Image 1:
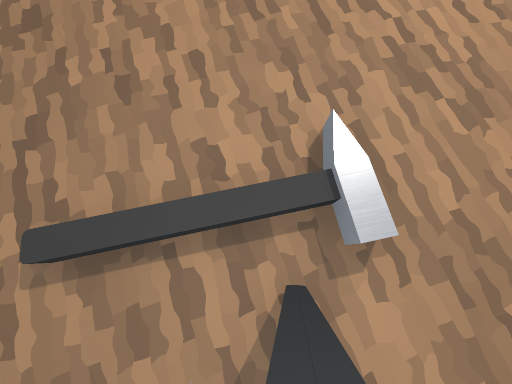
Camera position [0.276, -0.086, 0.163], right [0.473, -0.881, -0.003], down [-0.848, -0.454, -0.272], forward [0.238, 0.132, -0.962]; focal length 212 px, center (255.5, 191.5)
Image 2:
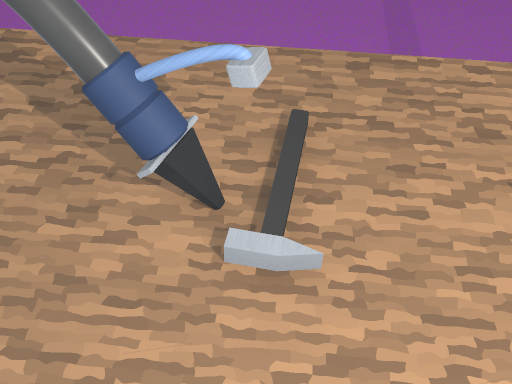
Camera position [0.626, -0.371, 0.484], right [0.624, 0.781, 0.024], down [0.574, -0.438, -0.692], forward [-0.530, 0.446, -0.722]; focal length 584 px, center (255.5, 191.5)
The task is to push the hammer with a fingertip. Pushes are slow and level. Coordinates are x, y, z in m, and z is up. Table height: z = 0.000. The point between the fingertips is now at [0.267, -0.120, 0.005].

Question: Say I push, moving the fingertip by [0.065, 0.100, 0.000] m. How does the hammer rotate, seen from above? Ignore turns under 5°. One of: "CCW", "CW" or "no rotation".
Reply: CW
